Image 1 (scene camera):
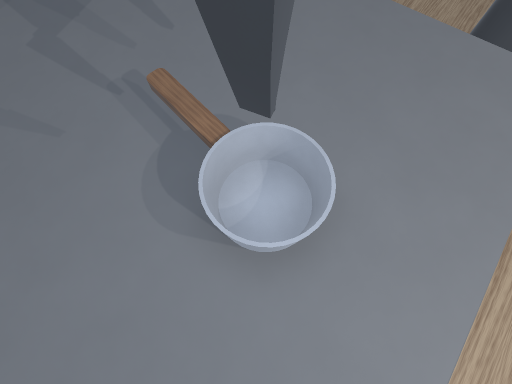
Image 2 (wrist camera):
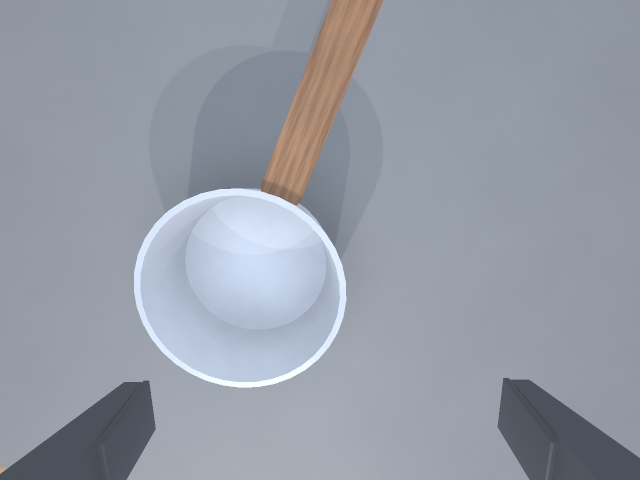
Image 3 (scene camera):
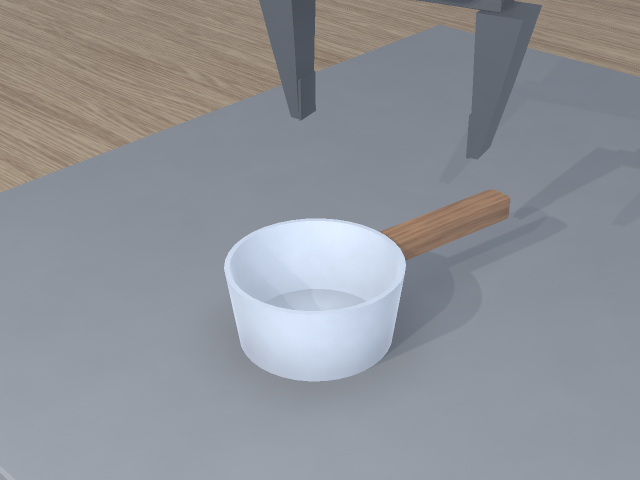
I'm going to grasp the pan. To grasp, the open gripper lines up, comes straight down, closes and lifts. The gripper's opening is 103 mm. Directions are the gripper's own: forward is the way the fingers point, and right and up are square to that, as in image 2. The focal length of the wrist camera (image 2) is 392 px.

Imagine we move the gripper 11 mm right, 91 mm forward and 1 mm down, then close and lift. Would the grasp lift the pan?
No
